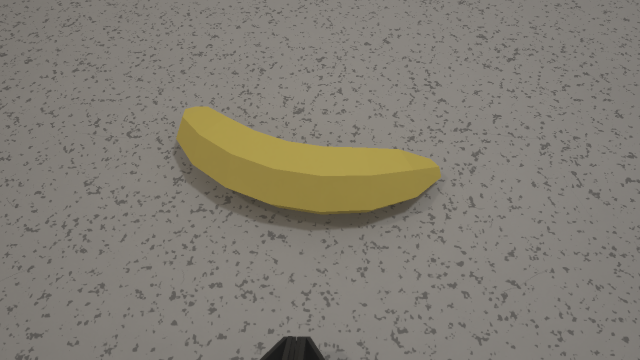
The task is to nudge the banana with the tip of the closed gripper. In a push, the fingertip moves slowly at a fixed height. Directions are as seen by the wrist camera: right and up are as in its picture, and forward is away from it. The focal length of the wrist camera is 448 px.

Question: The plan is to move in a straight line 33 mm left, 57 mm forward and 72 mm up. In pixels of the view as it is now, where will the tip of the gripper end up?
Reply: [234, 159]

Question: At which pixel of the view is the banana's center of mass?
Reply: [288, 165]

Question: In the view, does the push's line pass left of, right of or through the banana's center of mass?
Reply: Left of it

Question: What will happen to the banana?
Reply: It slides, and turns clockwise by about 20° (seen from above).

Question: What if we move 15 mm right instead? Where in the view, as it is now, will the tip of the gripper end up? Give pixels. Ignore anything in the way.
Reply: [340, 358]
